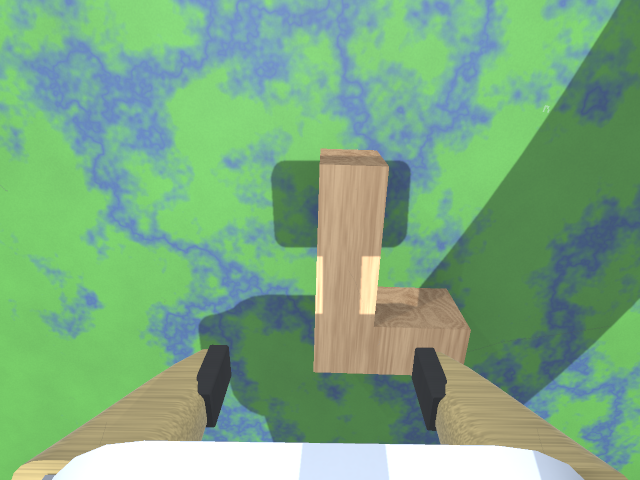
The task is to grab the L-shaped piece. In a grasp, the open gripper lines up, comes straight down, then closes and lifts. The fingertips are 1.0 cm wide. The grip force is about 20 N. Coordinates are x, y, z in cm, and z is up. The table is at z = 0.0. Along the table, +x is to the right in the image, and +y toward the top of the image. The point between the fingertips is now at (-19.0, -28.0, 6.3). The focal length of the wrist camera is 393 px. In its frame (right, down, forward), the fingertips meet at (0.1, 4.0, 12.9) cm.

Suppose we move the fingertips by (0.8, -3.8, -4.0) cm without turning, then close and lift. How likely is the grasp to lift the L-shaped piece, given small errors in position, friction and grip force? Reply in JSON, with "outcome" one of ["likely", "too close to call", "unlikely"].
{"outcome": "unlikely"}

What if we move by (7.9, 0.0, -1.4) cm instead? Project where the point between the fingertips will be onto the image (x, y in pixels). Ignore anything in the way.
(541, 337)

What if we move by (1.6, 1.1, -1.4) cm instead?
(366, 310)

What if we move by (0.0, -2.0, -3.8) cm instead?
(322, 341)

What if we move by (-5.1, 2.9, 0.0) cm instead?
(151, 283)

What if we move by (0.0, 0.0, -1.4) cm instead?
(321, 336)
